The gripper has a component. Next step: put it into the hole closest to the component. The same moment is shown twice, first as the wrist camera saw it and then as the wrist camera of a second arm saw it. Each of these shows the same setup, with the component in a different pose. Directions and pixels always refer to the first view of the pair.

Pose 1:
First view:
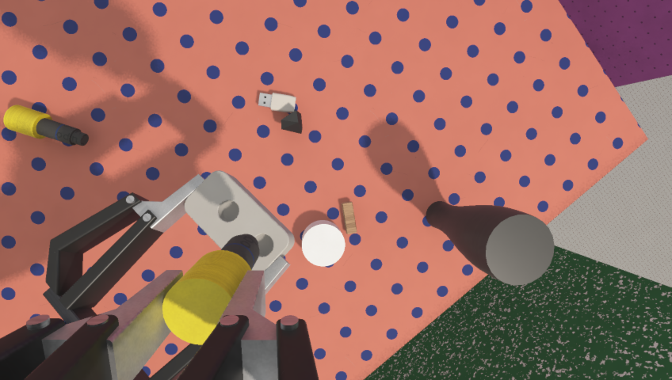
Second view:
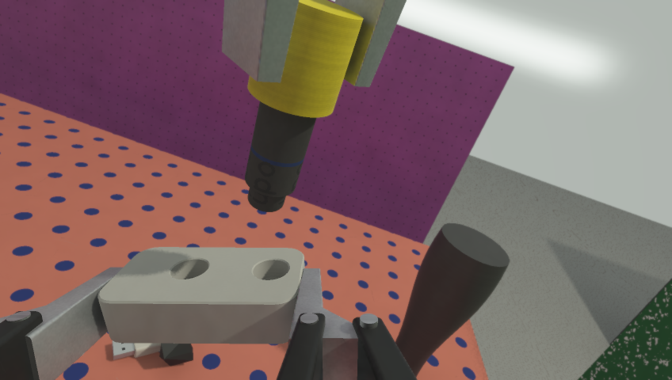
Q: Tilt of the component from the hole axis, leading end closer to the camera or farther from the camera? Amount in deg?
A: 4.6° farther
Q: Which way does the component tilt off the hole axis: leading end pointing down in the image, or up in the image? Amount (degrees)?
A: 20.8° up
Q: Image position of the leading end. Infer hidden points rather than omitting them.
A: [246, 244]
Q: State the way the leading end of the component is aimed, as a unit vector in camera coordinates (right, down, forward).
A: [0.00, -0.20, 0.98]

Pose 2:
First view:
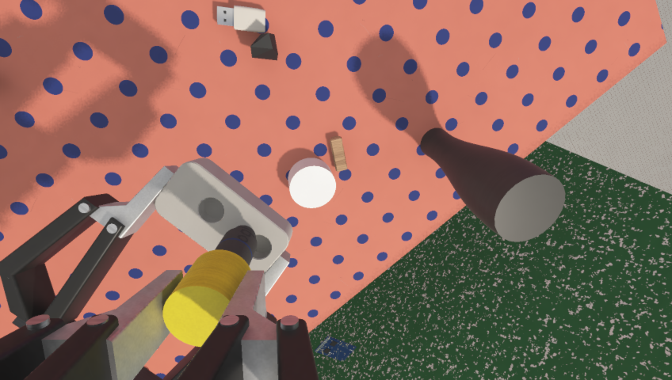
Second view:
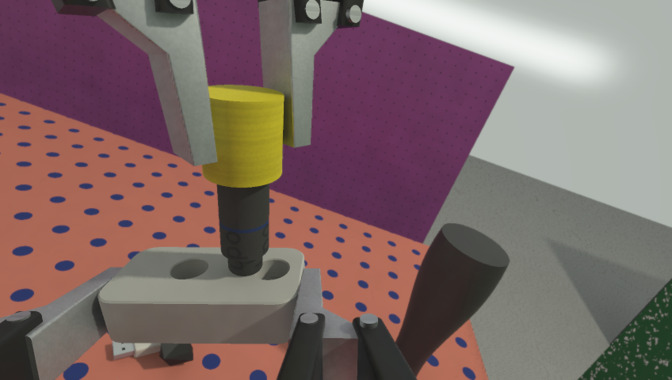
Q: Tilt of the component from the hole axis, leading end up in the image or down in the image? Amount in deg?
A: 6.4° up
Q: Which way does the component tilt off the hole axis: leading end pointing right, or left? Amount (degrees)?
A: 1.2° left
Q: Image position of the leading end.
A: [243, 235]
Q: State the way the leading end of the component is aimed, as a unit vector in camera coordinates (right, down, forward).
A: [-0.02, -0.31, 0.95]
